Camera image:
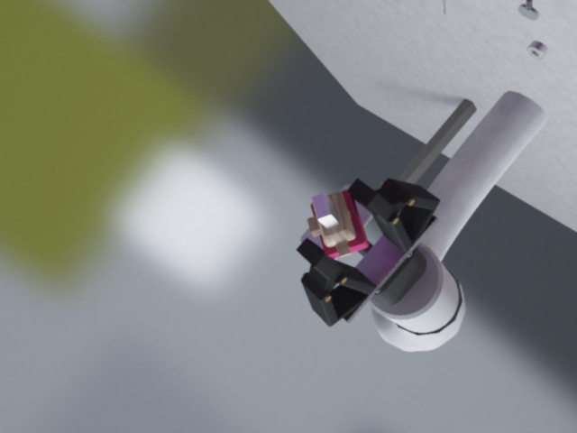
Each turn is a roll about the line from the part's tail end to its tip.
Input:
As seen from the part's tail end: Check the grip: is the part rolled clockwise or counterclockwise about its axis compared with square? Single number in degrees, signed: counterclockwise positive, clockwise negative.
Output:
31
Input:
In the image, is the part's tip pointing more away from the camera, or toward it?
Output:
Toward
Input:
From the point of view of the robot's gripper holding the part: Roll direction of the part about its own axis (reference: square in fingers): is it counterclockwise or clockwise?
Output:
Counterclockwise
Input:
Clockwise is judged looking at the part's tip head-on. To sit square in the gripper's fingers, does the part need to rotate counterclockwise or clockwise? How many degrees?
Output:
31 degrees counterclockwise
